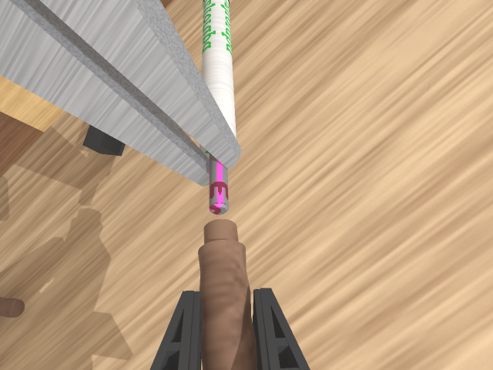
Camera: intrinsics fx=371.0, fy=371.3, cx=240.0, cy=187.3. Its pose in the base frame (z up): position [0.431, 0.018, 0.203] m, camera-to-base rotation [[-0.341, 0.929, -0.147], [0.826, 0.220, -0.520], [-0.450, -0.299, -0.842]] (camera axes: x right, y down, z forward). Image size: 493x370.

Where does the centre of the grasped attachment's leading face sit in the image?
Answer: (220, 227)
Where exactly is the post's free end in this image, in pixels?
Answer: (218, 210)
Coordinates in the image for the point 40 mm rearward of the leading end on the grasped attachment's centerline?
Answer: (229, 360)
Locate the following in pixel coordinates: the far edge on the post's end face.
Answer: (219, 214)
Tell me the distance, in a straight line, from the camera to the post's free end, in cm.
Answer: 11.7 cm
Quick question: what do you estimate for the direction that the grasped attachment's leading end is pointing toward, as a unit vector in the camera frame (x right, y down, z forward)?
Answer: [-0.09, -0.80, 0.59]
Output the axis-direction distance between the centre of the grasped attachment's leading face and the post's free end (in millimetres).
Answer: 2.1 mm
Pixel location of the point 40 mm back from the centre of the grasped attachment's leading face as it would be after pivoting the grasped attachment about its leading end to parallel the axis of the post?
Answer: (222, 360)
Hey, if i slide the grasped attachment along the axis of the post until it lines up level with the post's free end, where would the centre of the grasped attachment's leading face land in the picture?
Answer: (220, 221)
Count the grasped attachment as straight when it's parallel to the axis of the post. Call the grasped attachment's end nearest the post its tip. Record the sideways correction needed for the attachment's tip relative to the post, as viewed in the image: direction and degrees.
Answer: Right, 3°
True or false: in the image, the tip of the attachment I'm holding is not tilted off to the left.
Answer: False
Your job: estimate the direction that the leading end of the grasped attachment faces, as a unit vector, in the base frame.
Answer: [-0.80, -0.56, -0.22]
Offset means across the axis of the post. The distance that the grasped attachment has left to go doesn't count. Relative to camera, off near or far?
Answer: Far
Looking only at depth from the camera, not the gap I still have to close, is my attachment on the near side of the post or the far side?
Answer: It's on the far side.
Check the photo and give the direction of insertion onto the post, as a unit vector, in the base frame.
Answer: [-0.82, -0.52, -0.24]
